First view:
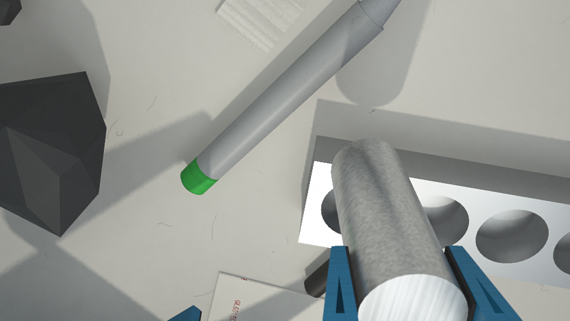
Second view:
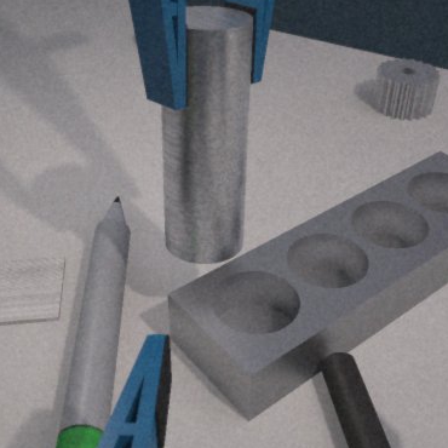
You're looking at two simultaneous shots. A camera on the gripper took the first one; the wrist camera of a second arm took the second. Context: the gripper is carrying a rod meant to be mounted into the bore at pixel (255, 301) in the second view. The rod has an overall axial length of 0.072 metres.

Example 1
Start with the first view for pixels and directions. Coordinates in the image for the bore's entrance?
[355, 210]
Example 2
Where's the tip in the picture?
[366, 170]
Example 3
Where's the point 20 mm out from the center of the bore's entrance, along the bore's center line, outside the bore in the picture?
[356, 242]
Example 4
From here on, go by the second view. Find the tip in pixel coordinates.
[204, 241]
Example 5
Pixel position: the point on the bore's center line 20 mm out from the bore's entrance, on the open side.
[258, 253]
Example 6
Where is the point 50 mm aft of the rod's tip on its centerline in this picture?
[205, 96]
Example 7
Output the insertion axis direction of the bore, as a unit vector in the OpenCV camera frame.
[-0.01, 0.78, 0.62]
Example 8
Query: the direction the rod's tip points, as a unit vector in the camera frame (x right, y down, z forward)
[-0.02, 0.85, 0.52]
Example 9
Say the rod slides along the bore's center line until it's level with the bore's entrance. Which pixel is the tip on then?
[204, 261]
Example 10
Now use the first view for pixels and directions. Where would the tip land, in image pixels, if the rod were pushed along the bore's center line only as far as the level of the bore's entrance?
[365, 158]
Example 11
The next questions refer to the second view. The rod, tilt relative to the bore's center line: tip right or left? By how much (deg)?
left, 1 degree
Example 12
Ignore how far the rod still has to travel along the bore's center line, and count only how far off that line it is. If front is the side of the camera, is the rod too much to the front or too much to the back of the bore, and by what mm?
Too much to the back, 18 mm.
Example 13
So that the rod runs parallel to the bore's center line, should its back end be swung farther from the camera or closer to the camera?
closer
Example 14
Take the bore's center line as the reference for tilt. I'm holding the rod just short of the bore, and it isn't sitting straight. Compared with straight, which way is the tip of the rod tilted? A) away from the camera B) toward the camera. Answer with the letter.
B
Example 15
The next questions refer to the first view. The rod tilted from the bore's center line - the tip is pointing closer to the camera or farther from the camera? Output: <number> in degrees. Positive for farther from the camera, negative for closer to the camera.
3
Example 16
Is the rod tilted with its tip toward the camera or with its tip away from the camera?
It's tilted 3° with its tip away from the camera.
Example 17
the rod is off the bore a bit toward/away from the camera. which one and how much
toward, 24 mm
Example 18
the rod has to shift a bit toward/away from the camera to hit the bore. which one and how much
away, 24 mm
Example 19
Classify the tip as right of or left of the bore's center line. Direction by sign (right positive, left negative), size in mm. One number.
5
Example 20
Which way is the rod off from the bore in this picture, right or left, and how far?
Right, 5 mm
